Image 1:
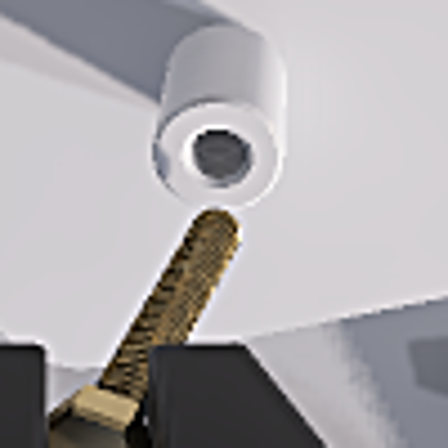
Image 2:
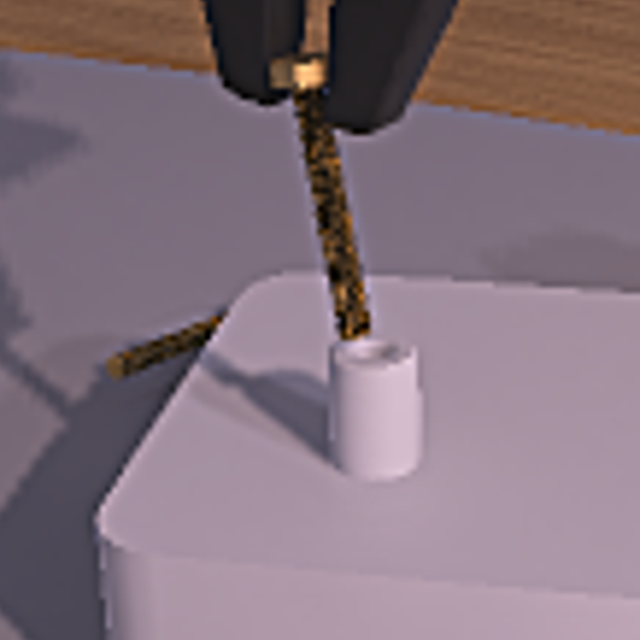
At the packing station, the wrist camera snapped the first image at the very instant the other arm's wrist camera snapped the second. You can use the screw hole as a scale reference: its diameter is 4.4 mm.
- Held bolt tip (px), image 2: (355, 334)
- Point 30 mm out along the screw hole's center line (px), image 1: (191, 382)
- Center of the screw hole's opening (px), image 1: (217, 157)
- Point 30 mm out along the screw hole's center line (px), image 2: (368, 90)
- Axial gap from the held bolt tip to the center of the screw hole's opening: 3.6 mm
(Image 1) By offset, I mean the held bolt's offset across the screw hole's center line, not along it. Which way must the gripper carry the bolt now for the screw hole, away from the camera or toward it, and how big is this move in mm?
Toward the camera, 4.3 mm.
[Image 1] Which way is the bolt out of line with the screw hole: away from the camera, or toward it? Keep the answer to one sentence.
It is out of line away from the camera.
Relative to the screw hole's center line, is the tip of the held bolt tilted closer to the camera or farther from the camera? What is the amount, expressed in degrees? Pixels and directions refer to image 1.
Farther, 1 degree
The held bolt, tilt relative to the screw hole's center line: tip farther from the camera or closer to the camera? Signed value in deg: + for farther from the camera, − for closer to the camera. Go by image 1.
1
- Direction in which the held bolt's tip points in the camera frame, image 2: [0.18, 0.91, 0.36]
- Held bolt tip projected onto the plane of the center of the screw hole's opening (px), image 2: (356, 364)
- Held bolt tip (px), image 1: (218, 229)
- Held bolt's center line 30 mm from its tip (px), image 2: (304, 65)
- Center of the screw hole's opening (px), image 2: (372, 349)
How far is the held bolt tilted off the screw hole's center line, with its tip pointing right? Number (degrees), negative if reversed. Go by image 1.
12
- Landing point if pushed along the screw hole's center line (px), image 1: (220, 206)
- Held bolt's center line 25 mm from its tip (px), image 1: (118, 405)
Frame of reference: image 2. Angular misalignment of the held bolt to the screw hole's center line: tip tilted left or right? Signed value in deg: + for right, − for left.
9
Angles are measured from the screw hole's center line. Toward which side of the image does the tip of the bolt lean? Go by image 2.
Right
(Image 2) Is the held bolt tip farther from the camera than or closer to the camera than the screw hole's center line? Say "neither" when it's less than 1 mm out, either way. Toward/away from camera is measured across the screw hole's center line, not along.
Closer
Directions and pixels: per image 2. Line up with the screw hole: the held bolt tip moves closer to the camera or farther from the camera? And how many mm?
Farther, 4.0 mm
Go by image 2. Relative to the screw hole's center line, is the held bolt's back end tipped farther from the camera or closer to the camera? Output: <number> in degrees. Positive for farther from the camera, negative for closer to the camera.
8
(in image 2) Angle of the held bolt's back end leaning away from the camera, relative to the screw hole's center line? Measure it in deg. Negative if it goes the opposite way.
8
